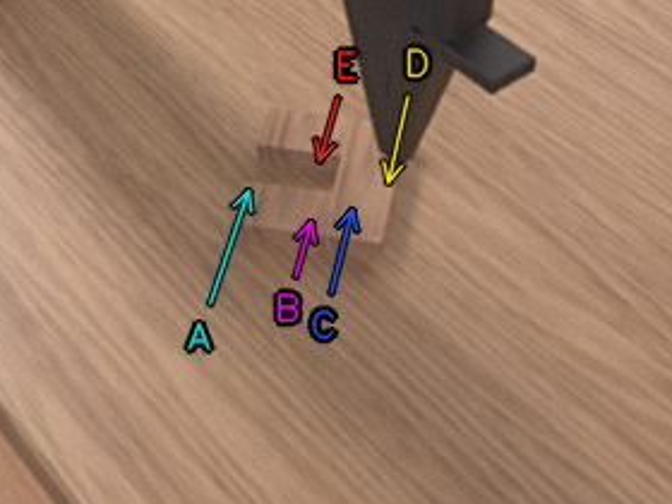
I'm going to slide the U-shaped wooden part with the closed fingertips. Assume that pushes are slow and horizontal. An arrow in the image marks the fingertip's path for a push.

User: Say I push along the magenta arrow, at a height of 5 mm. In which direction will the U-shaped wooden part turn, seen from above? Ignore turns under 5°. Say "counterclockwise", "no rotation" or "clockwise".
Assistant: no rotation
